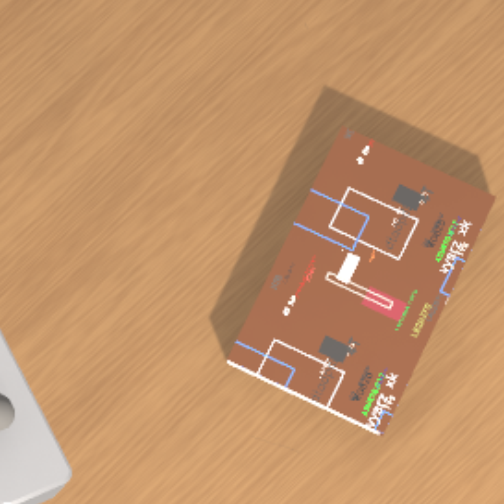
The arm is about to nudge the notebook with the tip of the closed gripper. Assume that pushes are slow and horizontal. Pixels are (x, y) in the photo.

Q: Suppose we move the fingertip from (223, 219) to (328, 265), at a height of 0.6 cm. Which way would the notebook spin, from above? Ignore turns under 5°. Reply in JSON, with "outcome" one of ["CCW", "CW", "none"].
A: {"outcome": "none"}
